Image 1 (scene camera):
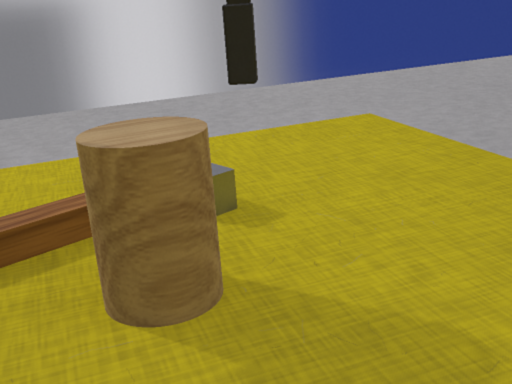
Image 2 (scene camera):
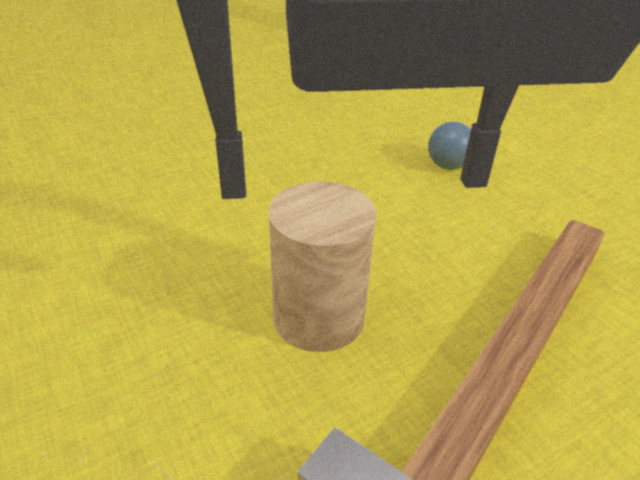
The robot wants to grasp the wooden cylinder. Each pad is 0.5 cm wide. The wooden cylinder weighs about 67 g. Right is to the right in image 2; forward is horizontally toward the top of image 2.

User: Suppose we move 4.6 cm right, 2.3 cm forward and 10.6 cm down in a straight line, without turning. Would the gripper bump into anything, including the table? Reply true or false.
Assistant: true
